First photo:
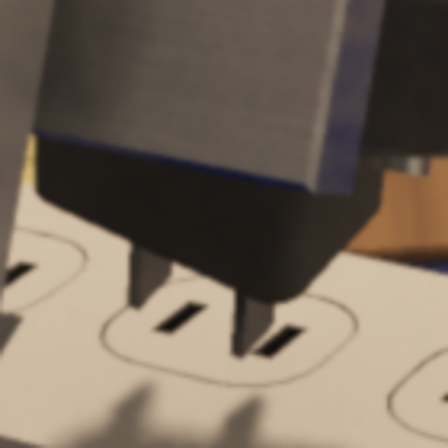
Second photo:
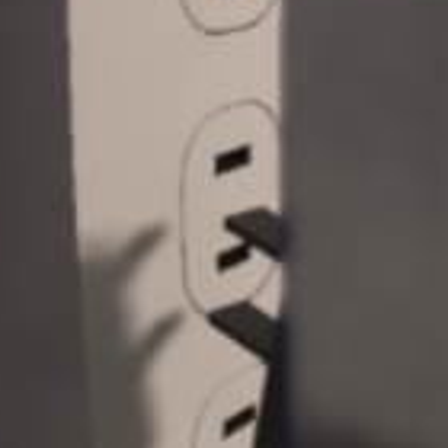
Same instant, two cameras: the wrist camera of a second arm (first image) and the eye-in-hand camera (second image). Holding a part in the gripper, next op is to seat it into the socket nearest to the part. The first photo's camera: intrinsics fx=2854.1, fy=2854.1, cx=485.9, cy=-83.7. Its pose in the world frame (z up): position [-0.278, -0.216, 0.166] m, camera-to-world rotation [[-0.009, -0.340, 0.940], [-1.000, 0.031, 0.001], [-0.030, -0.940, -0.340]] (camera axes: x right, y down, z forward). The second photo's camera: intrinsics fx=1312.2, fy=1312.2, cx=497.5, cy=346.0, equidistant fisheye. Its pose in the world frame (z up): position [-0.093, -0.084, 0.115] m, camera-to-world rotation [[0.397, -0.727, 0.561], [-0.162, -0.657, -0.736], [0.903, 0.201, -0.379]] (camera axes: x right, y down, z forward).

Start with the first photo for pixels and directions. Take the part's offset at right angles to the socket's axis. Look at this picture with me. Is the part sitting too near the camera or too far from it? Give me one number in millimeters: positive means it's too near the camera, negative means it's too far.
+9.8 mm
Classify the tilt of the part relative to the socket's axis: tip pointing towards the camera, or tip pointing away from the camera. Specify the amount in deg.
Away, 16 degrees
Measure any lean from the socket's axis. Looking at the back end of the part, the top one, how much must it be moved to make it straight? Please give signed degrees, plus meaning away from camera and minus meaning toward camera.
+16°
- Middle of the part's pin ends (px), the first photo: (200, 318)
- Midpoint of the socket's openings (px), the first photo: (229, 329)
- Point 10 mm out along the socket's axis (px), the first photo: (223, 246)
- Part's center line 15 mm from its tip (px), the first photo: (207, 209)
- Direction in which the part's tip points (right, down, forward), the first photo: [-0.11, 0.81, 0.57]
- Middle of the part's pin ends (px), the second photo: (231, 263)
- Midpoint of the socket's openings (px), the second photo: (233, 208)
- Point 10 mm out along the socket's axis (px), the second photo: (299, 221)
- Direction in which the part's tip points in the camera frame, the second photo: [-0.78, -0.47, 0.41]
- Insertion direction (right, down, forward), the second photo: [-0.90, -0.20, 0.38]
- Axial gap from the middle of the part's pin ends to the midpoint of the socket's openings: 6.8 mm
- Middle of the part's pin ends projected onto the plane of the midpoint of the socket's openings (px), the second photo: (186, 253)
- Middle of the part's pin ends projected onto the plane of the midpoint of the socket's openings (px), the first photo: (204, 375)
